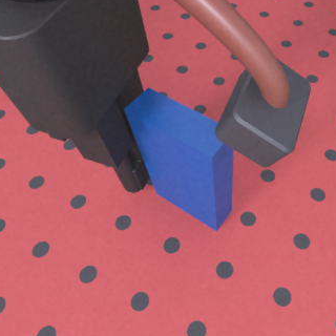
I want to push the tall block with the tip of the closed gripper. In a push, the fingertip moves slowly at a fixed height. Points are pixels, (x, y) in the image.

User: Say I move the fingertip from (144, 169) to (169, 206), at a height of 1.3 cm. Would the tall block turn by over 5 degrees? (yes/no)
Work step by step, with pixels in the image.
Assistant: In the image, it goes mostly down.
The center of mass is at (187, 168). Projected to the push's height, it's at (192, 195).
The push's line passes left of the center of mass.
Pushing down, left of the center of mass, turns it counterclockwise.
Answer: yes
